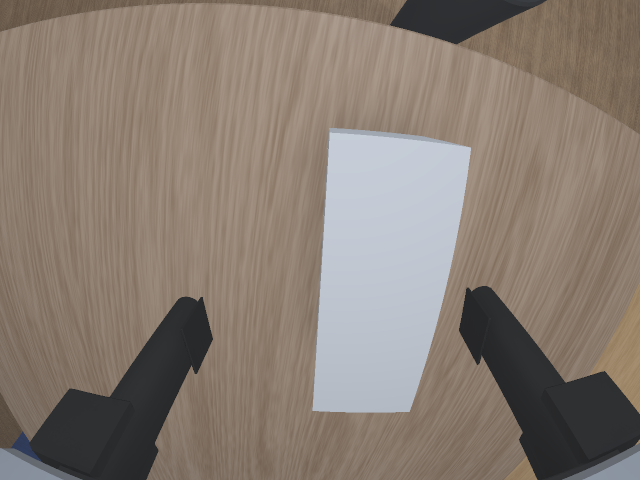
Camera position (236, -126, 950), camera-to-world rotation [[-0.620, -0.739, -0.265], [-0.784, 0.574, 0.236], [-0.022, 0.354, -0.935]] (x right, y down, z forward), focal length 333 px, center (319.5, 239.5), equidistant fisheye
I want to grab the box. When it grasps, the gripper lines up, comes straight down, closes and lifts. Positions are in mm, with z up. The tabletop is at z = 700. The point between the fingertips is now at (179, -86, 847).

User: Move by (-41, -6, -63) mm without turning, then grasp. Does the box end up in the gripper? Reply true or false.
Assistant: true

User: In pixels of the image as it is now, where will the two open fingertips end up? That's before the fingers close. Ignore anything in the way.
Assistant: (299, 301) and (463, 292)

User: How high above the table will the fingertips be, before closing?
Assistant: 84 mm
